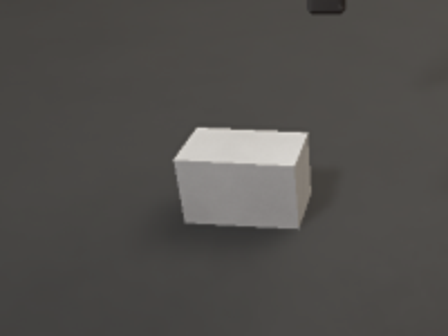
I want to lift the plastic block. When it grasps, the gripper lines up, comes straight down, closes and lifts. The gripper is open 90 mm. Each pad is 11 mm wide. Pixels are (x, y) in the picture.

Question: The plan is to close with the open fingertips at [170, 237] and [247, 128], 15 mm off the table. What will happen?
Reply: It's held firmly, and lifts cleanly.
